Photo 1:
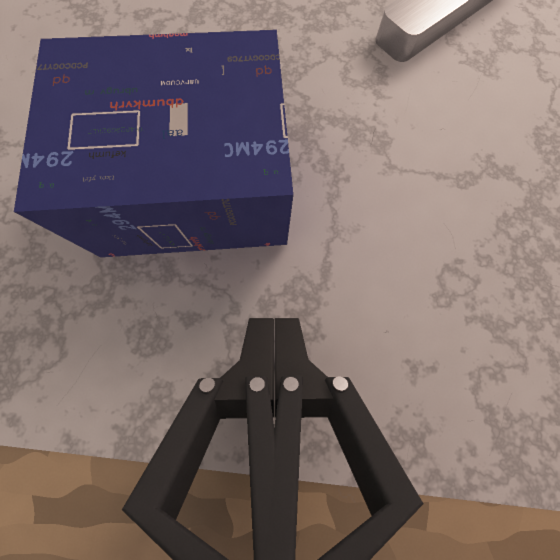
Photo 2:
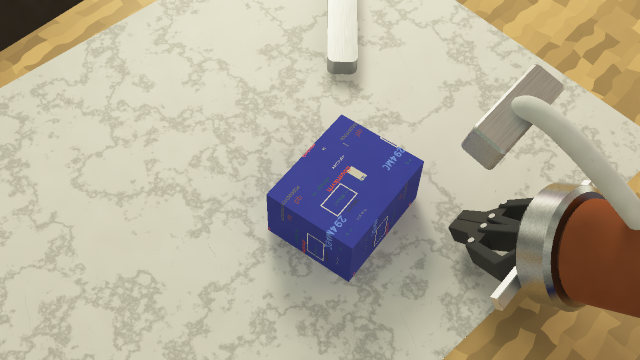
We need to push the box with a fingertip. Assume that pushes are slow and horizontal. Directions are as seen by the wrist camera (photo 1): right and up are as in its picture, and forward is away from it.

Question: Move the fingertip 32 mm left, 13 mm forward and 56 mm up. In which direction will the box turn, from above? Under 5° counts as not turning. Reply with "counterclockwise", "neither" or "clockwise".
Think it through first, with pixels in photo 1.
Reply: The push goes from (274, 328) to (203, 198).
In photo 1, it goes mostly up.
The center of mass is at (179, 155). Projected to the push's height, it's at (187, 170).
The push's line passes through the center of mass.
Pushing up, through the center of mass, slides it with almost no turn.
Answer: neither

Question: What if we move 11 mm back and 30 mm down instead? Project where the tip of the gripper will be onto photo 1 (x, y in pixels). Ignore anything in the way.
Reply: (273, 417)

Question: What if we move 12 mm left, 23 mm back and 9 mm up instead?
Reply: (236, 313)
